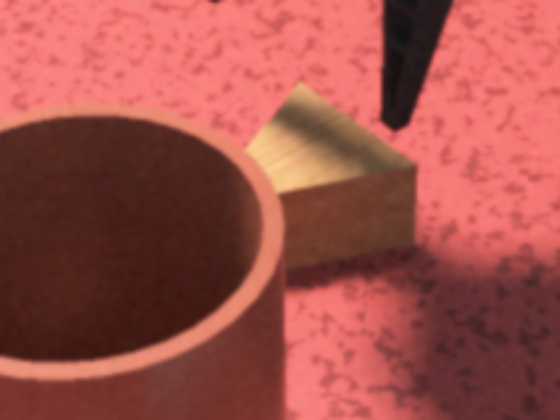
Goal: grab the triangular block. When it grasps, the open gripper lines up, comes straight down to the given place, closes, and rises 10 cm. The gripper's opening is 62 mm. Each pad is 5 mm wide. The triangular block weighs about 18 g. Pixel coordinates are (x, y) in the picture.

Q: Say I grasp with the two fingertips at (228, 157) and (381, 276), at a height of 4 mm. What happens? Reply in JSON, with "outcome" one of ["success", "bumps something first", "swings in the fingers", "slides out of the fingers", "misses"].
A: {"outcome": "success"}
